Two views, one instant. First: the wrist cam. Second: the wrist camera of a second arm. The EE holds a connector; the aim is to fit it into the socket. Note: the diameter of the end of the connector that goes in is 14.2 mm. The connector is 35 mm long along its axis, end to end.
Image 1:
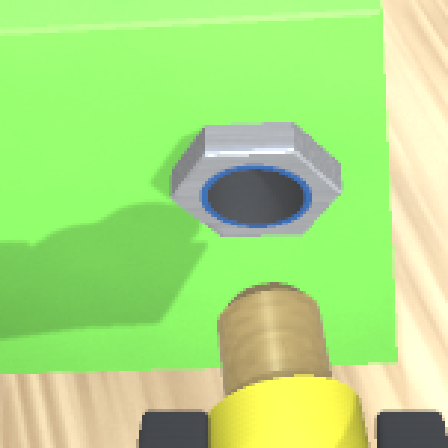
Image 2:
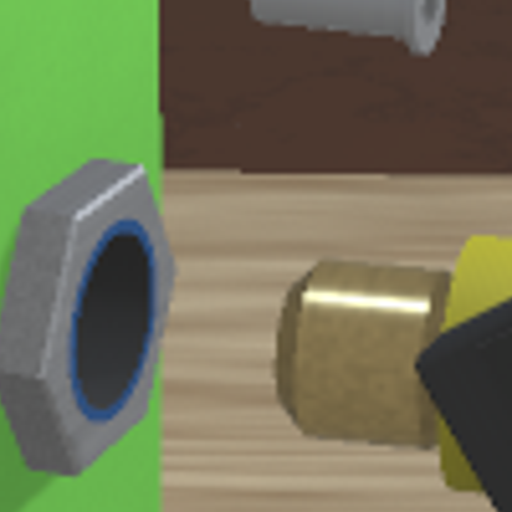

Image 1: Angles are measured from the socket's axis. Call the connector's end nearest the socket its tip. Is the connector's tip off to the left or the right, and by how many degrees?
The left, 8°
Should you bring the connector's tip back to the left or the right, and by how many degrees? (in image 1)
The right, 8°
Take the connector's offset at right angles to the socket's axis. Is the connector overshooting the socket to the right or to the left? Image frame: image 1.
right
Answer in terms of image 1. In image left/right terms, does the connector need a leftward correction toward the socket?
Yes
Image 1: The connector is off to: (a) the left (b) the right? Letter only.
b
